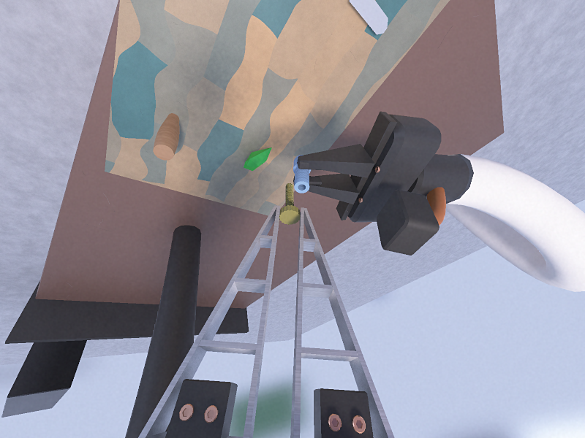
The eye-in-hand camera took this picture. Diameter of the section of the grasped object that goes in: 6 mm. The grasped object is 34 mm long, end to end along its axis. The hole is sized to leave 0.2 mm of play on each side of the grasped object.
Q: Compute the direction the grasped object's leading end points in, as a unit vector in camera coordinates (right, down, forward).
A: [-0.02, -0.73, 0.68]

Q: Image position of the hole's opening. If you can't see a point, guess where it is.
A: (301, 187)

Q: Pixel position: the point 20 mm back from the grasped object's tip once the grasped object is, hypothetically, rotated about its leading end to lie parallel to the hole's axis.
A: (288, 203)

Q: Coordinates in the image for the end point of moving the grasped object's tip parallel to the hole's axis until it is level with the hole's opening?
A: (289, 184)

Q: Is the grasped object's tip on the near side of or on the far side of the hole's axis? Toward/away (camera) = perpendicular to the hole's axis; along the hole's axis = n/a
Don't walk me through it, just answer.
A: Near side

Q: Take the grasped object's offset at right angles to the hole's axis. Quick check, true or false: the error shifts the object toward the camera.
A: True

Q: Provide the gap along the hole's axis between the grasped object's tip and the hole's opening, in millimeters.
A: 1.6 mm

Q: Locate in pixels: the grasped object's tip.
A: (289, 185)

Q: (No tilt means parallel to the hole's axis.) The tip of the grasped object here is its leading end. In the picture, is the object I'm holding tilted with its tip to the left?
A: Yes

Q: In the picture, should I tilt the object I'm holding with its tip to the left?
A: No

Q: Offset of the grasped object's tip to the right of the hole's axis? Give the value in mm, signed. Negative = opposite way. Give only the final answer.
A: -9.9

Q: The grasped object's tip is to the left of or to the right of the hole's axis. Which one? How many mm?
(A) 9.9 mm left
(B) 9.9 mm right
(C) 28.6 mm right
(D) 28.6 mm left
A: A
